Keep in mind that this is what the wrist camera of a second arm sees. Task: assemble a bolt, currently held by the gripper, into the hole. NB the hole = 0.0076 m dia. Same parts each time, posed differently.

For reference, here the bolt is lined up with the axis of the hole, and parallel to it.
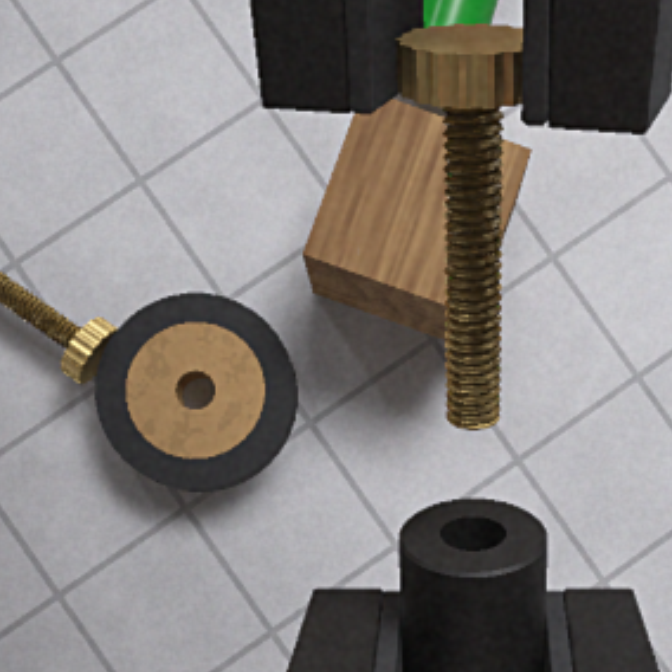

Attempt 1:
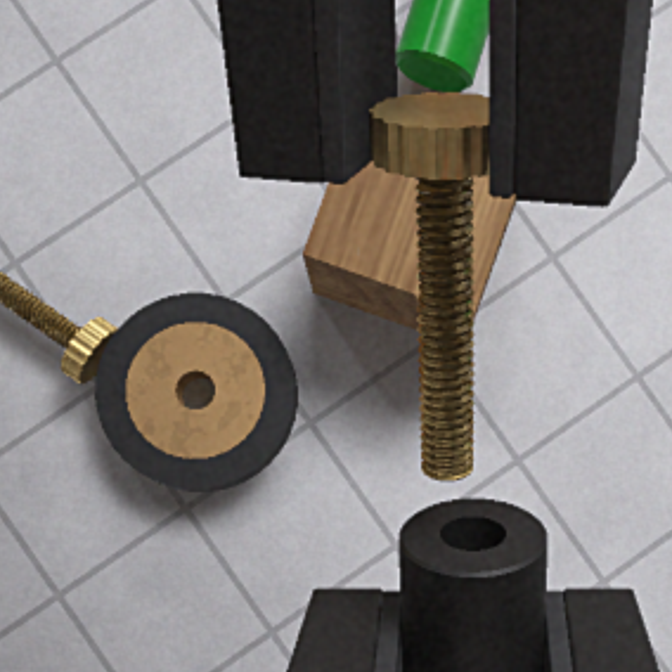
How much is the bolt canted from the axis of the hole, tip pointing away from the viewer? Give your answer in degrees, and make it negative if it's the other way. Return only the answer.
0
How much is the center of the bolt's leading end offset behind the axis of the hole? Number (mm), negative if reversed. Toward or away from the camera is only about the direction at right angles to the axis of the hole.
1.1
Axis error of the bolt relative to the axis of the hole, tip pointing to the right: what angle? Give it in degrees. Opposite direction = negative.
0
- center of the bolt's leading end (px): [447, 469]

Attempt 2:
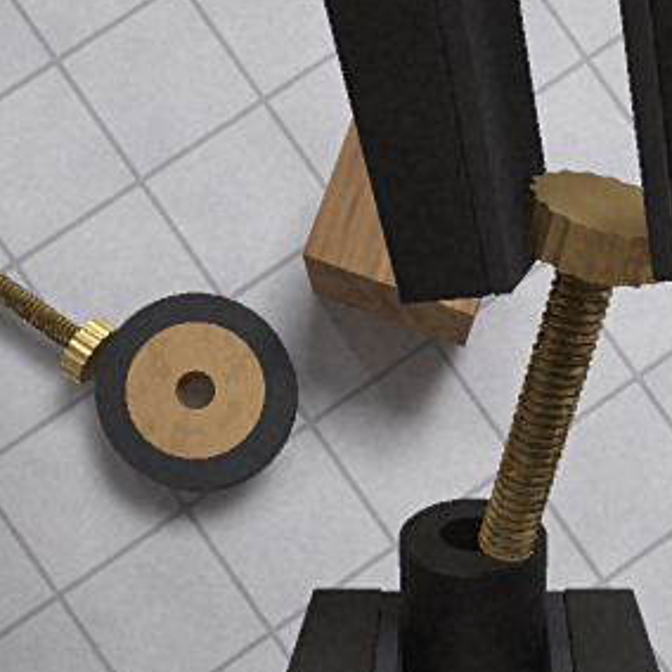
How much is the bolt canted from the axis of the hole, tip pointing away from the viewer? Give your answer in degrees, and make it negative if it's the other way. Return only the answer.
4
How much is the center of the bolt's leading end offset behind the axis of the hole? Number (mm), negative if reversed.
-8.2
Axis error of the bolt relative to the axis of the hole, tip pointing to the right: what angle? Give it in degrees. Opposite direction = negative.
-13
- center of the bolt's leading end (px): [504, 546]

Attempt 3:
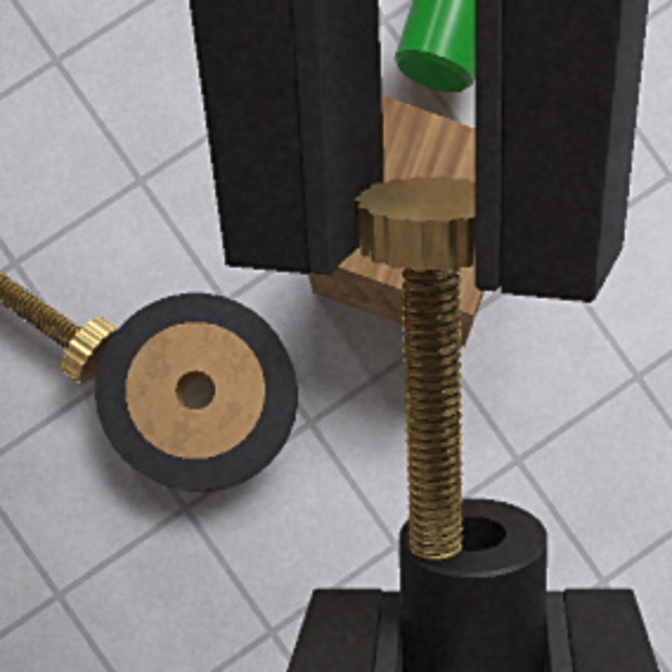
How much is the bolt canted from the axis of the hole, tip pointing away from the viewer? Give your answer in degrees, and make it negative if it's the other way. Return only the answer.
0
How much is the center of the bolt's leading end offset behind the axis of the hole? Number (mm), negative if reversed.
-3.5
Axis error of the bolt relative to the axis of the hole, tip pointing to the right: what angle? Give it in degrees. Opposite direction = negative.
0
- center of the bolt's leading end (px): [435, 547]

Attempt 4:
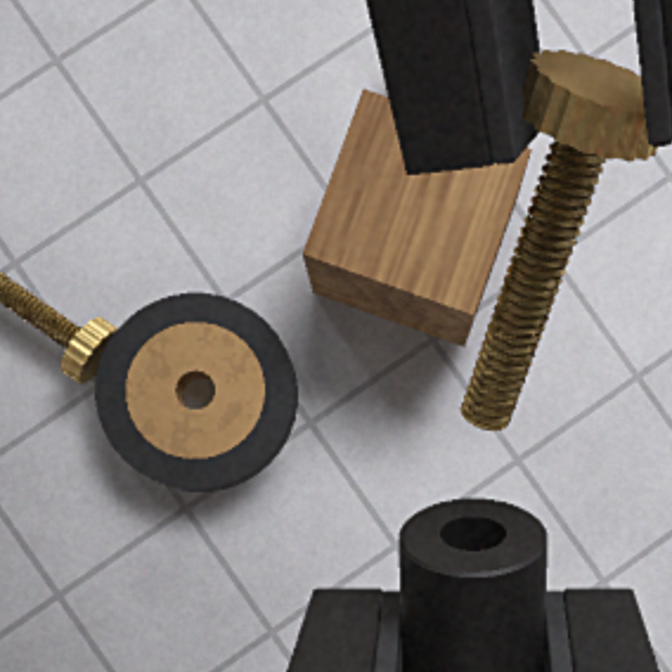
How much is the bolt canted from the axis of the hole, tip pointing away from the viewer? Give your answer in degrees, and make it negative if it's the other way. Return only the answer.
6
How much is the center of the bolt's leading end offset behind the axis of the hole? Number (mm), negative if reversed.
5.3
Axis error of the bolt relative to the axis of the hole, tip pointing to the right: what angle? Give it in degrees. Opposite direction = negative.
-16
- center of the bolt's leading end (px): [484, 417]

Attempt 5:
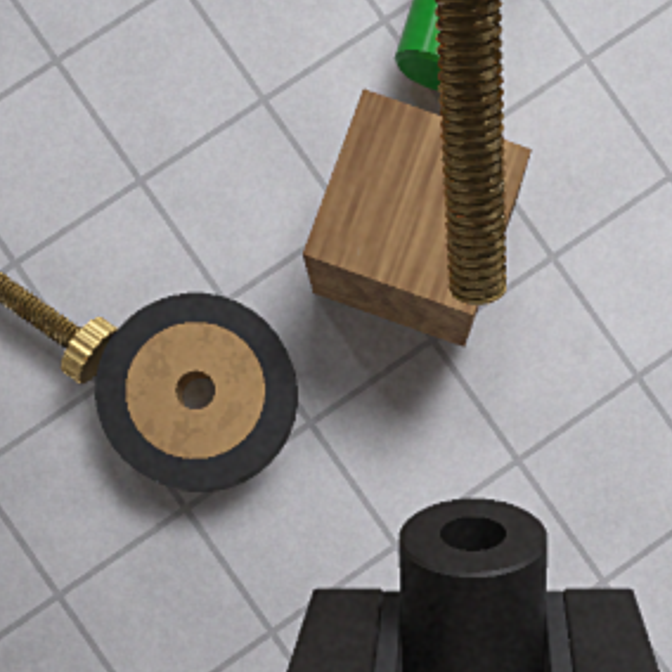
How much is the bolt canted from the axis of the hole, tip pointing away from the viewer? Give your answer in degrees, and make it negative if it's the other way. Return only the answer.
11
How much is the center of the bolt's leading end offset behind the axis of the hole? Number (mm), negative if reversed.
-1.9
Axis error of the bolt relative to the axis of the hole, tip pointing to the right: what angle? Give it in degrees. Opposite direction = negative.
2
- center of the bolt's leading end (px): [477, 290]

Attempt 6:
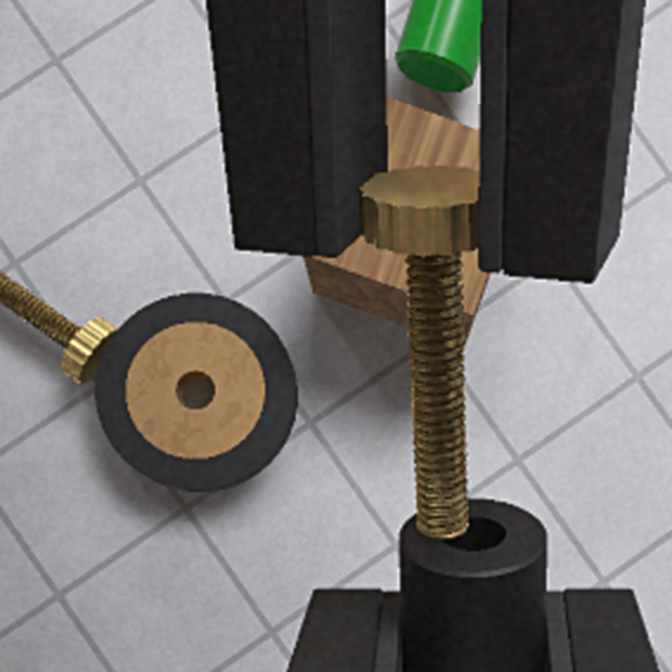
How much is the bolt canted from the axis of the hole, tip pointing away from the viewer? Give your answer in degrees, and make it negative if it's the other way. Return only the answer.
0
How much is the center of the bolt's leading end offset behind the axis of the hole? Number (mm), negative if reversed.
1.1
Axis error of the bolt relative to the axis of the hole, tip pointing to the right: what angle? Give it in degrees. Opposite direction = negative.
1
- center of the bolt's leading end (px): [442, 527]

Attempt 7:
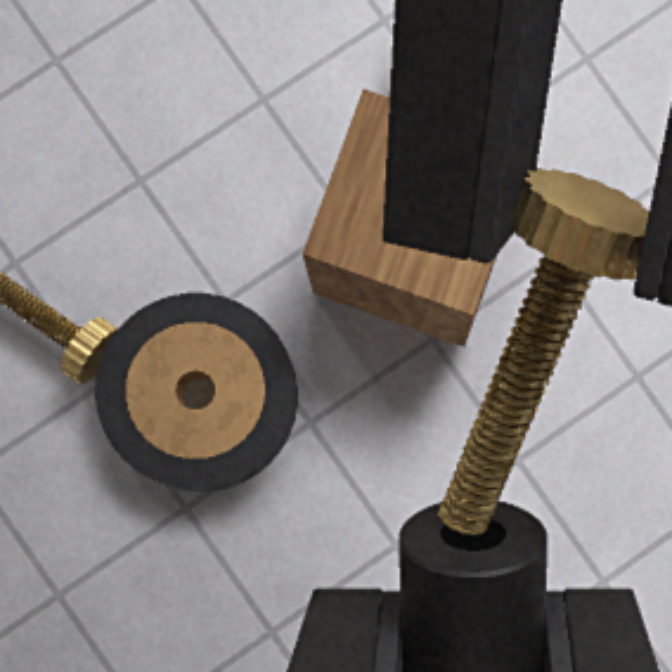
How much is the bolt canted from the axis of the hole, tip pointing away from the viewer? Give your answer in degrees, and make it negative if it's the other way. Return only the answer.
2
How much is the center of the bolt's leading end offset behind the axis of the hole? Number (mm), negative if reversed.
0.4
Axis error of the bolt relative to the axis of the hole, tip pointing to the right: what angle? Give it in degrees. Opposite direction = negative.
-19
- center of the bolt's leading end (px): [462, 520]
